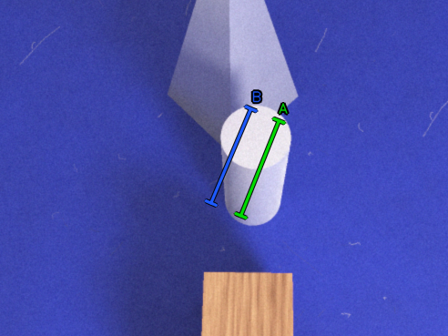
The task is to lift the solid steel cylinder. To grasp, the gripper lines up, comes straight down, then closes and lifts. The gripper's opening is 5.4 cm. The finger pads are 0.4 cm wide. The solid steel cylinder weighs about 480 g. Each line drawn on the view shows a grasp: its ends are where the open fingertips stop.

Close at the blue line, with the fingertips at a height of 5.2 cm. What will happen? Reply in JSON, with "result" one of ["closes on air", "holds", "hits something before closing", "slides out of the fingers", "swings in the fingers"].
{"result": "slides out of the fingers"}
